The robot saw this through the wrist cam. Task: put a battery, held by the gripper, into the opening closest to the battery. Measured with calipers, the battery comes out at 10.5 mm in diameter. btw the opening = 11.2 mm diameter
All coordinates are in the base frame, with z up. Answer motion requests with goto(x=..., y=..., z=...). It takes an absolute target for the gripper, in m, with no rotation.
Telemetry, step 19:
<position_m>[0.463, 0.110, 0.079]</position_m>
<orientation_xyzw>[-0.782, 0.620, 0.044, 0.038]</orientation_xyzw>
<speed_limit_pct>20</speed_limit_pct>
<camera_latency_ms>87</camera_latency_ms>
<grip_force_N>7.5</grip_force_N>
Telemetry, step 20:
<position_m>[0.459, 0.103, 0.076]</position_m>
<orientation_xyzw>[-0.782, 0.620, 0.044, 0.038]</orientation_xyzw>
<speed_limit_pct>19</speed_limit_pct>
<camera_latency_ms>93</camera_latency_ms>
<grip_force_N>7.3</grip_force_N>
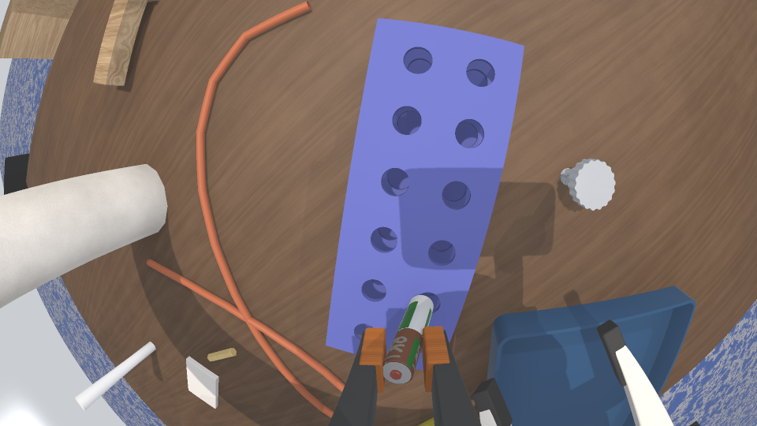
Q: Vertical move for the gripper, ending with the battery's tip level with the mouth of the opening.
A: goto(x=0.459, y=0.103, z=0.074)
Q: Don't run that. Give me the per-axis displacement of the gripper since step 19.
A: [-0.004, -0.007, -0.003]
